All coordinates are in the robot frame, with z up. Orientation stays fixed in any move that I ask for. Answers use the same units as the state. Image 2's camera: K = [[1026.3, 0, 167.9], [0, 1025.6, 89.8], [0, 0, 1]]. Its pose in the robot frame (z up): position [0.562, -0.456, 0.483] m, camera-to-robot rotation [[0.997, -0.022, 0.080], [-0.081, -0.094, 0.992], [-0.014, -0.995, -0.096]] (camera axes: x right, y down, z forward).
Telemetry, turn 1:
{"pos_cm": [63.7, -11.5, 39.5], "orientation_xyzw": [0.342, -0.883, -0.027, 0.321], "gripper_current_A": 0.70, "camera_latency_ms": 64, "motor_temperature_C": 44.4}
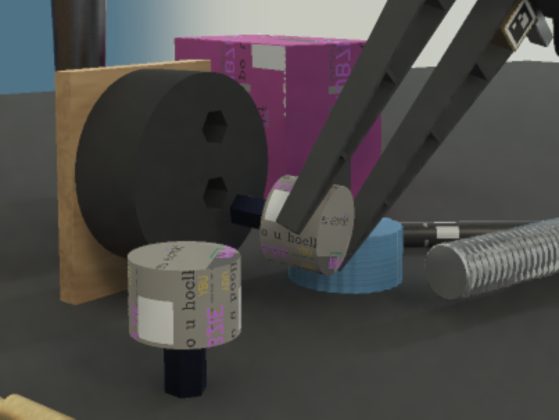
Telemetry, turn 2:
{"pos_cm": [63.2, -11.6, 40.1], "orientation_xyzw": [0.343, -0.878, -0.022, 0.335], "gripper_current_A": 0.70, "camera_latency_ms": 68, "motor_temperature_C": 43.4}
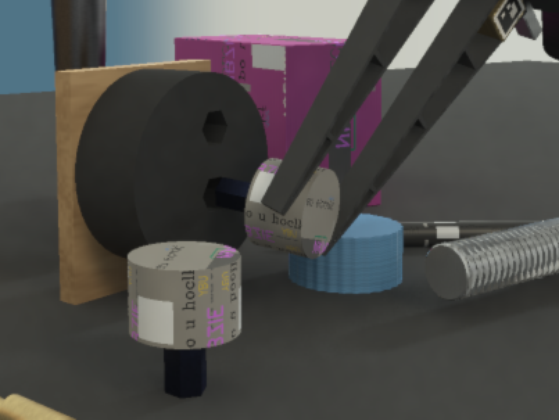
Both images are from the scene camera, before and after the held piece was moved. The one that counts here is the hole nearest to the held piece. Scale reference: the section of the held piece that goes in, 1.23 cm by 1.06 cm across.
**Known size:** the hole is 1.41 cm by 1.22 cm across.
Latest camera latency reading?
68 ms
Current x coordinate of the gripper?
63.2 cm
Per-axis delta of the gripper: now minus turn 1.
[-0.5, -0.1, 0.6]
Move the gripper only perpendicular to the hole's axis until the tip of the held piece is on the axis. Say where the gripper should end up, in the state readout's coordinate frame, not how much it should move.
[63.3, -11.5, 39.9]
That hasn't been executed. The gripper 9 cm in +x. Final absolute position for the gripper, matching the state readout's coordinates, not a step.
[72.2, -11.6, 40.1]
